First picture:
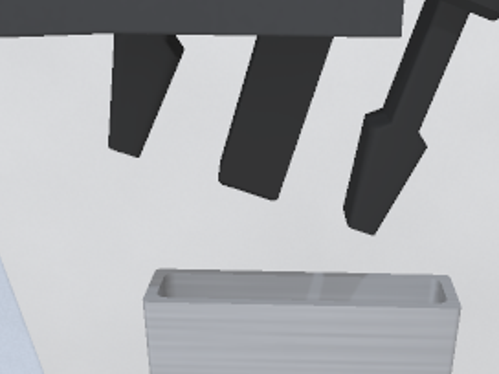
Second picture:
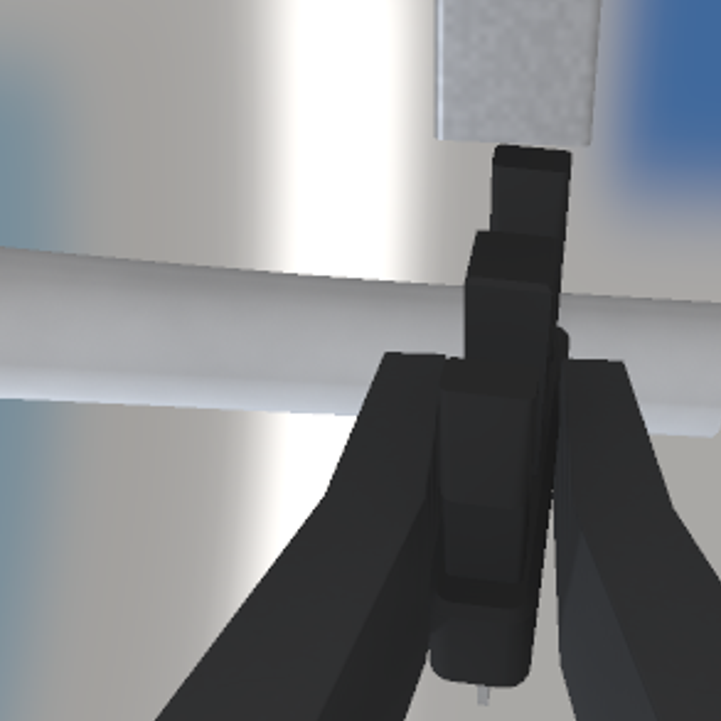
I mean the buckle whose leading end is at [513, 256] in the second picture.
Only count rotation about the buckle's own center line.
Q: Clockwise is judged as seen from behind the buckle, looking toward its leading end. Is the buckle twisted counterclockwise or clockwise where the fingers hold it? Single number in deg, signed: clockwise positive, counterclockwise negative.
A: -6
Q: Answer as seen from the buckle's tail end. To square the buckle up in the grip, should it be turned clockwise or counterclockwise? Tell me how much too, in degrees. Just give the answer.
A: clockwise, 6°
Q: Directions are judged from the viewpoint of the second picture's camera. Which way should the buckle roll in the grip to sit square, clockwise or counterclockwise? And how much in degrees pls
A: counterclockwise, 6°
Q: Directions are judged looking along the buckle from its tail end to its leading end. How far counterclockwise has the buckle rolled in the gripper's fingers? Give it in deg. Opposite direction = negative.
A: 6
